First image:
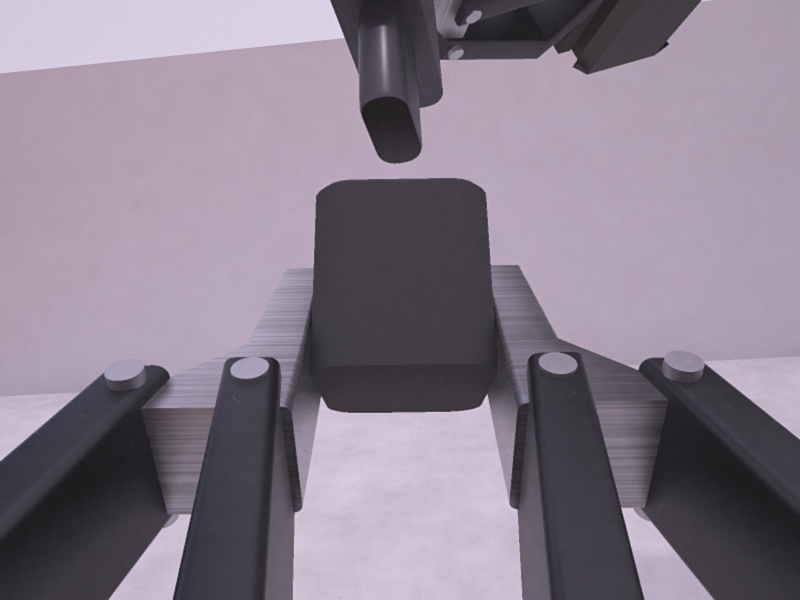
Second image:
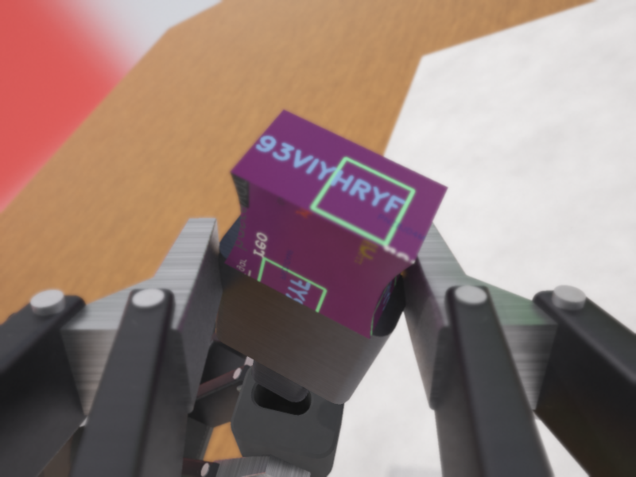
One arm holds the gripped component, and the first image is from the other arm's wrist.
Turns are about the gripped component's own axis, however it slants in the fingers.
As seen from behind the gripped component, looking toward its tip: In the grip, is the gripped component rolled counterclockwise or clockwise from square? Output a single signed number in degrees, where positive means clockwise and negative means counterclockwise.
27
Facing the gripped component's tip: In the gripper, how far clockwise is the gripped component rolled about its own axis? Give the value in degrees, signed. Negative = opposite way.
-27
